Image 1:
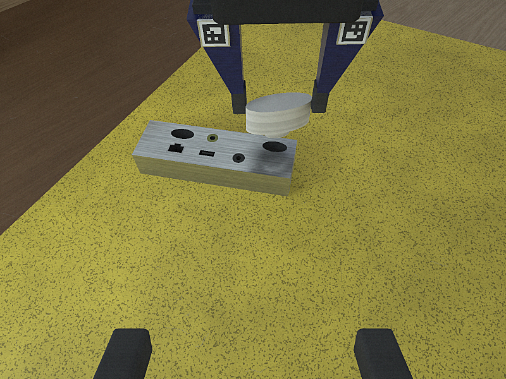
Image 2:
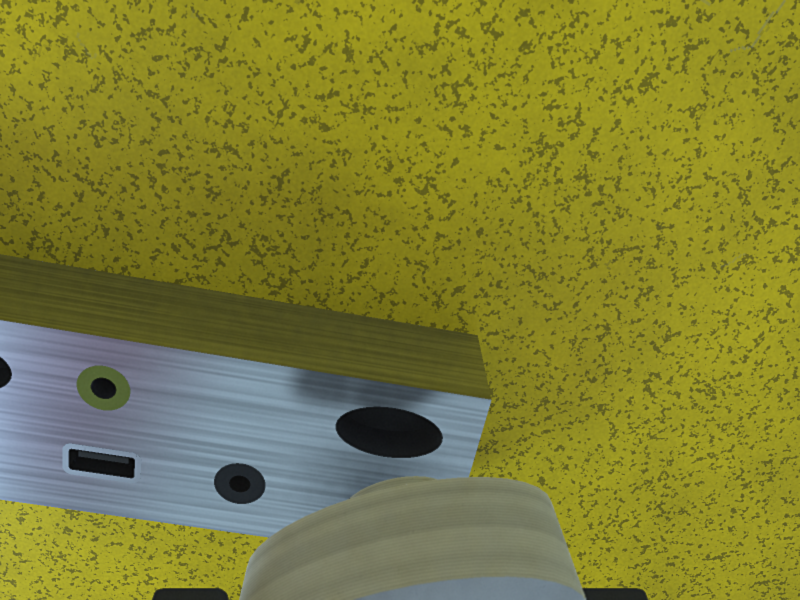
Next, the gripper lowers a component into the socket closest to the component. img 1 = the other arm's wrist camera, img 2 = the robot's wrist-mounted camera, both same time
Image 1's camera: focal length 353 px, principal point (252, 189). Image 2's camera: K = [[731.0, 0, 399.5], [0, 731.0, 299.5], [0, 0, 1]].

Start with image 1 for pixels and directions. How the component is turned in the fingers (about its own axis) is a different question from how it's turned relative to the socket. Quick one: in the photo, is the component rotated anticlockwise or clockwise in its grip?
It's rotated anticlockwise in its grip.
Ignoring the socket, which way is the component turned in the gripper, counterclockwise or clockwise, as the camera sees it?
It's turned counterclockwise in the gripper.
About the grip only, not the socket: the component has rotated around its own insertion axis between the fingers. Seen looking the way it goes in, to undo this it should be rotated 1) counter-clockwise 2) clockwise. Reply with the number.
2
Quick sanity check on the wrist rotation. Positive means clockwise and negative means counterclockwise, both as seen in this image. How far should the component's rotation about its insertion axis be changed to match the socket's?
26°
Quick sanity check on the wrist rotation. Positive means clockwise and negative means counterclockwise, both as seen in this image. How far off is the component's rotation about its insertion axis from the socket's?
-26°
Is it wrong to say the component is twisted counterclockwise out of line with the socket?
No
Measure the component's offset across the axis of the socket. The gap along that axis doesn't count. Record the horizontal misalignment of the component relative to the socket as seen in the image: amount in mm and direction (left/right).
1.4 mm right
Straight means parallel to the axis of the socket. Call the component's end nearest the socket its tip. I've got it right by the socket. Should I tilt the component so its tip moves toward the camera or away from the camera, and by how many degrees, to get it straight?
Tip away from the camera, 4°
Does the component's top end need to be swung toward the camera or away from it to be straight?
The top end needs to be swung toward the camera.
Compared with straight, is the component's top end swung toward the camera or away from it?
The top end is swung away from the camera.
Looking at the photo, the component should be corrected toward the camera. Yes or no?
No
